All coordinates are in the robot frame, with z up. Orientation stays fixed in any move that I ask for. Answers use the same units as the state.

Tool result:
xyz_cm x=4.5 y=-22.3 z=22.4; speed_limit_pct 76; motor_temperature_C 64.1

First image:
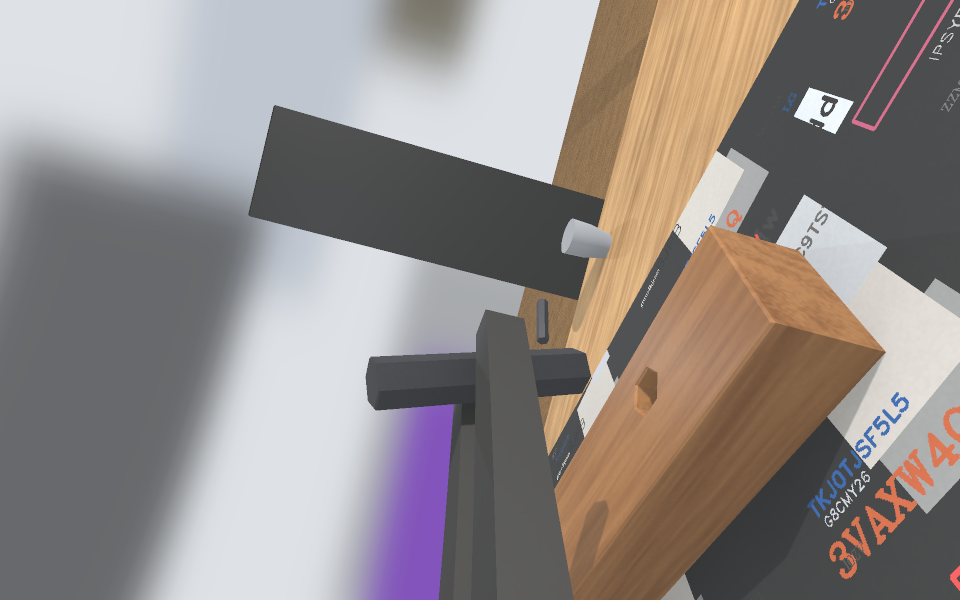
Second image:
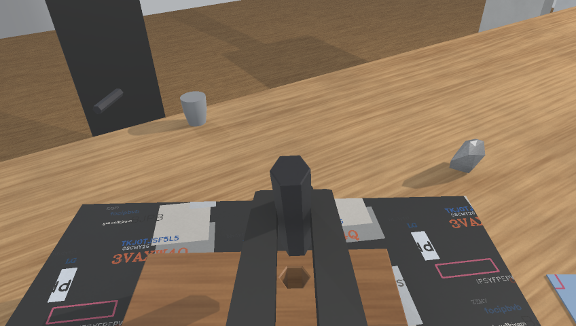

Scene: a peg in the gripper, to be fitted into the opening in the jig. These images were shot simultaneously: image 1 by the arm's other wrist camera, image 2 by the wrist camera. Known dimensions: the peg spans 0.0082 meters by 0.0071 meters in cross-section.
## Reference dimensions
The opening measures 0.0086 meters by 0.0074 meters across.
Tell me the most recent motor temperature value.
64.1 C
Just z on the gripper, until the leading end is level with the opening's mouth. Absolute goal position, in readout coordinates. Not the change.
x=4.5 y=-22.3 z=21.1
